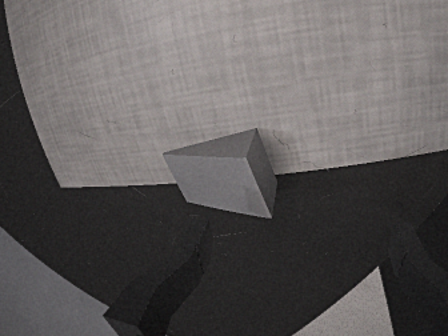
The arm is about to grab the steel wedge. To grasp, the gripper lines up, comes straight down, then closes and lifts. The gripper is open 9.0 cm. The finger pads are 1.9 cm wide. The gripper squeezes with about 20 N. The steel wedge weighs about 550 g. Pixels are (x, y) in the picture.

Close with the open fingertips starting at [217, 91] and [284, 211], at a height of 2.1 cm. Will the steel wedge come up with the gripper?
Yes.
